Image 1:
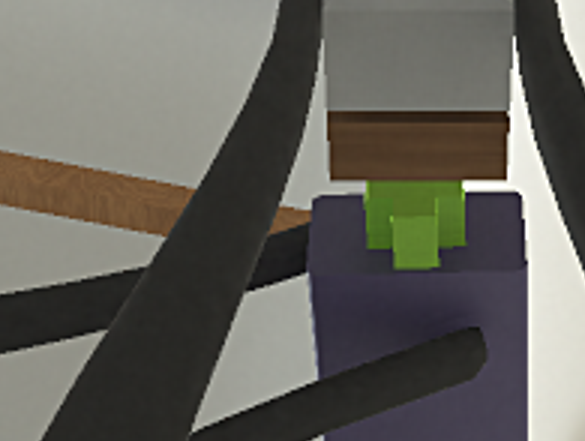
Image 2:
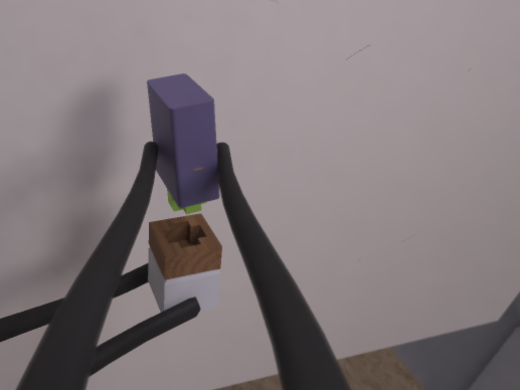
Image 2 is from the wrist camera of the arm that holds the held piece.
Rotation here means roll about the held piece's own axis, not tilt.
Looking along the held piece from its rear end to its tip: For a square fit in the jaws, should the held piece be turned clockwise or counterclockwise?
Clockwise
